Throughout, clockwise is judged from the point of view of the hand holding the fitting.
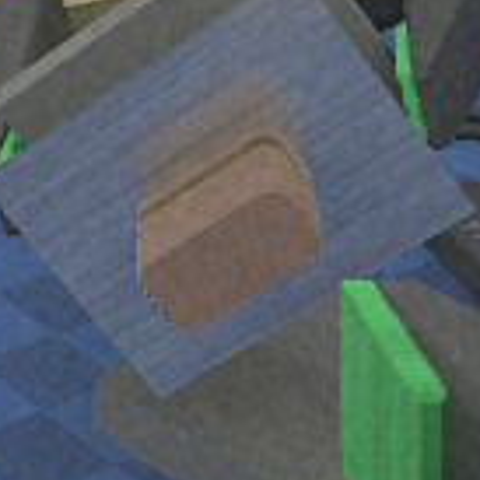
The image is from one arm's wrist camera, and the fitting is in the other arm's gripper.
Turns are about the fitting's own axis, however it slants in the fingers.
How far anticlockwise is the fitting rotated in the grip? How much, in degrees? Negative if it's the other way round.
-20
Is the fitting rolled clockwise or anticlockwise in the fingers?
clockwise
